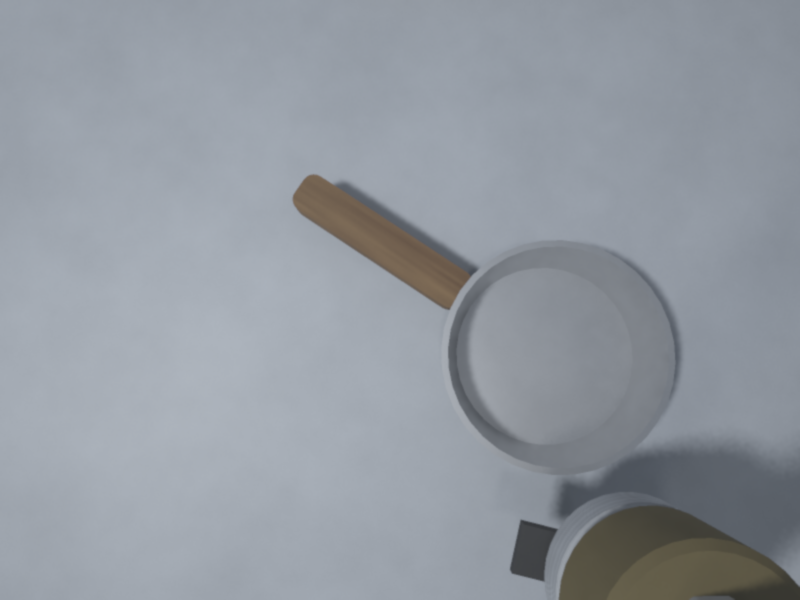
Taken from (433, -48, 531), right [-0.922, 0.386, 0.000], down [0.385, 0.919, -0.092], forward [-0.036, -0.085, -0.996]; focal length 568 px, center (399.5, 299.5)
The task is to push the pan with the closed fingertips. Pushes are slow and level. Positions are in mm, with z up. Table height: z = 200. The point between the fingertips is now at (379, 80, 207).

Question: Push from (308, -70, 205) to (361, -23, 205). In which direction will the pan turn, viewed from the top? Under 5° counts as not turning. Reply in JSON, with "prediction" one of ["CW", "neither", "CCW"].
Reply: {"prediction": "neither"}
